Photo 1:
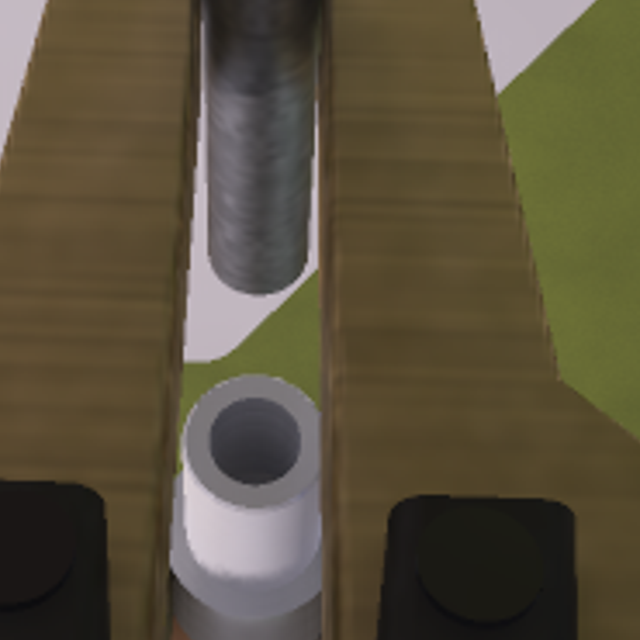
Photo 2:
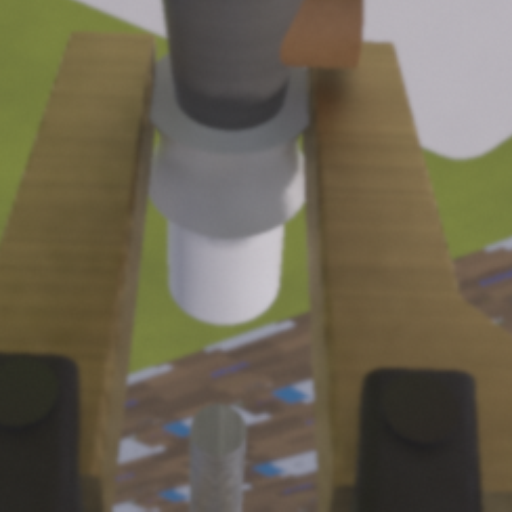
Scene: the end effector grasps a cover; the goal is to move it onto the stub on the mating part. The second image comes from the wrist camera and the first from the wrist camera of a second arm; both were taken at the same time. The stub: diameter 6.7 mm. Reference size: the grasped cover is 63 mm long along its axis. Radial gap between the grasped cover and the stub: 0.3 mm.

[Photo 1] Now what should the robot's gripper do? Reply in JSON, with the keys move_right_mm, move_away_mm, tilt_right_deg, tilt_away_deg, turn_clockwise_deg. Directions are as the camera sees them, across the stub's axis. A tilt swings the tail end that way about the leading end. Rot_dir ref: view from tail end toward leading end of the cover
{"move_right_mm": 0.0, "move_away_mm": 0.0, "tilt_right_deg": 0, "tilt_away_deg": 0, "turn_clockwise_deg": 0}
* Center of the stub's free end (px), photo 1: (258, 250)
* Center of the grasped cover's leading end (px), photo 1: (255, 440)
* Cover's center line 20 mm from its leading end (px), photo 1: (253, 546)
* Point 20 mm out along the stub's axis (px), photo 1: (255, 393)
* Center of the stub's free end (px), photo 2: (218, 429)
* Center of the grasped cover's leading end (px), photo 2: (223, 279)
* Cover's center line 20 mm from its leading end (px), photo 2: (228, 141)
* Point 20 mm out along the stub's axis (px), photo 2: (222, 326)
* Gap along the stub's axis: 27.8 mm
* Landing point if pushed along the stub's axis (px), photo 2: (218, 429)
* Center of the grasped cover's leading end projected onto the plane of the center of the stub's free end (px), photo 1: (258, 250)

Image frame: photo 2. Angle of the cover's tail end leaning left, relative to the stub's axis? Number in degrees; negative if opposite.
0
